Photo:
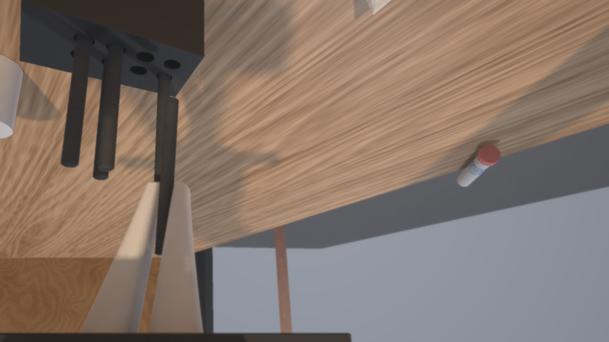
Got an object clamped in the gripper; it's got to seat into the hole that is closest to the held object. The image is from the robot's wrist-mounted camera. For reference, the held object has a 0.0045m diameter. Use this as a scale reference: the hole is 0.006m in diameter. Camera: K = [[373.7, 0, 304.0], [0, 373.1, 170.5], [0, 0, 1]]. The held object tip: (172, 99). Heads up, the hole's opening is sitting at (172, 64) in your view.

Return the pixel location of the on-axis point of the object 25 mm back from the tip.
(168, 165)

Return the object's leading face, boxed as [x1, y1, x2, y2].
[167, 96, 177, 101]

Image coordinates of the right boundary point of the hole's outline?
(180, 65)

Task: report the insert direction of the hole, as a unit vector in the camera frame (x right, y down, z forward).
[-0.09, -0.94, 0.32]

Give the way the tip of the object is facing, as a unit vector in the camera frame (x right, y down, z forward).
[-0.05, -0.95, 0.32]

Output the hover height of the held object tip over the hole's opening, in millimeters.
13.8

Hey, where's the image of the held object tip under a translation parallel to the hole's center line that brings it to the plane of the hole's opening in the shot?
(173, 66)

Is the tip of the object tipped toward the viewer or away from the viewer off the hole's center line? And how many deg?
1 degree toward

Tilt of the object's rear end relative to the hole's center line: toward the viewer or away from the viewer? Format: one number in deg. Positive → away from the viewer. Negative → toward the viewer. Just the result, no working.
1

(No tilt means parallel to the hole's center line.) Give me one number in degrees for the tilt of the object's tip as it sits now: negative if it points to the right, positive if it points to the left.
-2°

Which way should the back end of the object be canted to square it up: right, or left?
It should be canted right.
